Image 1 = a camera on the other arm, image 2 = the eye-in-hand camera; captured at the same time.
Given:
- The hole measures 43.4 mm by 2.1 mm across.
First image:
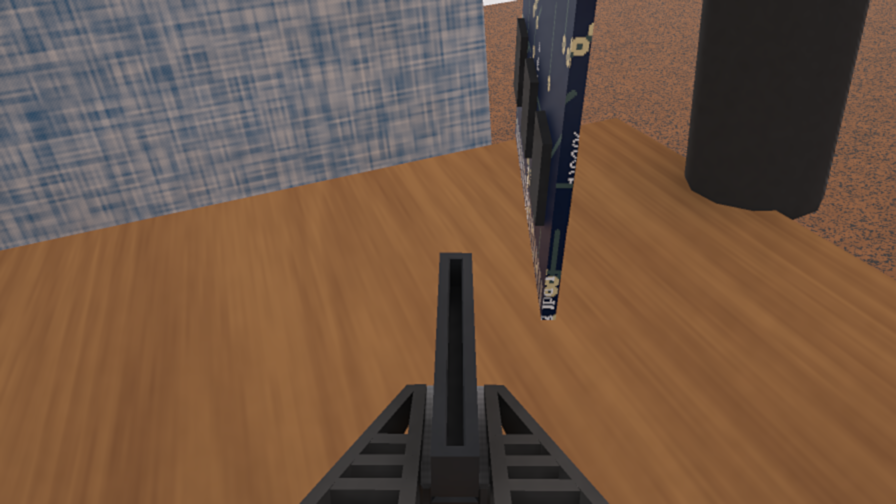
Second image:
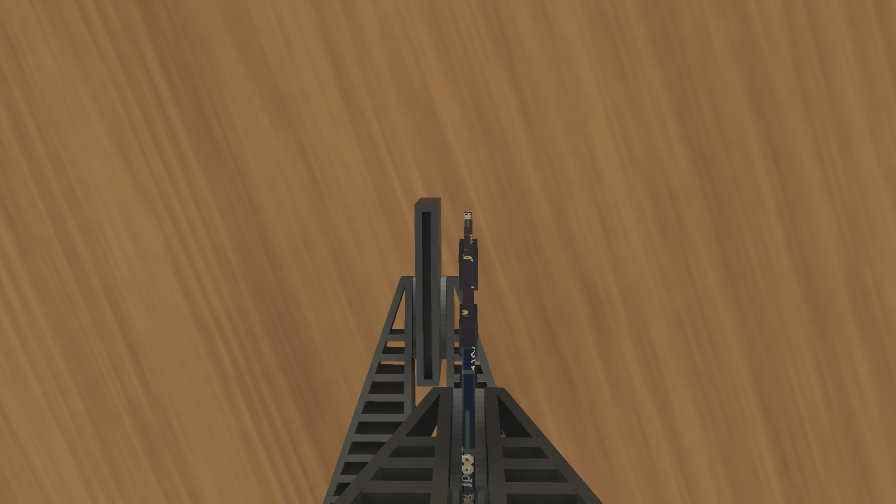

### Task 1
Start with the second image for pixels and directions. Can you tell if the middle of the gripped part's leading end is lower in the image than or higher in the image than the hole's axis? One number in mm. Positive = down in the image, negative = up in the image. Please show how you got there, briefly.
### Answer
Leading end at (468, 303), hole at (426, 297)
Gap along the axis ≈ 19.0 mm
Pushed straight in, it lands at (468, 285)
Its miss has a component of 11.8 px up in the image
Scale that way ≈ 3.88 px/mm
Offset = 11.8 / 3.88 = 3.0 mm
Answer: -3.0

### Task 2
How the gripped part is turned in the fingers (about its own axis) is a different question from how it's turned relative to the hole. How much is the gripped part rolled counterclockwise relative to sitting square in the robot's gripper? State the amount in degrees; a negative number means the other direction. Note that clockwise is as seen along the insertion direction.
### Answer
0

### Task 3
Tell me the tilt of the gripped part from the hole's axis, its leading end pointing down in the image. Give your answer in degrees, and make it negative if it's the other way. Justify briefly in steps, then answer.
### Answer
Leading end at (468, 303)
50 mm back along its center line: (468, 430)
If it were straight, that would be at (469, 383)
The difference has a component of 48.2 px down in the image
At about 6.37 px/mm, that's 48.2 / 6.37 = 7.6 mm
Its rear end leans asin(7.6 / 50) = 9° that way, so its leading end points up in the image
Answer: -9
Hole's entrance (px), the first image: (455, 333)
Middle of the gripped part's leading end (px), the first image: (531, 210)
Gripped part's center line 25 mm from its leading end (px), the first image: (546, 31)
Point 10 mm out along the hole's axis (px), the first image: (455, 276)
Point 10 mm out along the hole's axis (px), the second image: (424, 307)
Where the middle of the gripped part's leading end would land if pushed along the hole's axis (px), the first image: (523, 321)
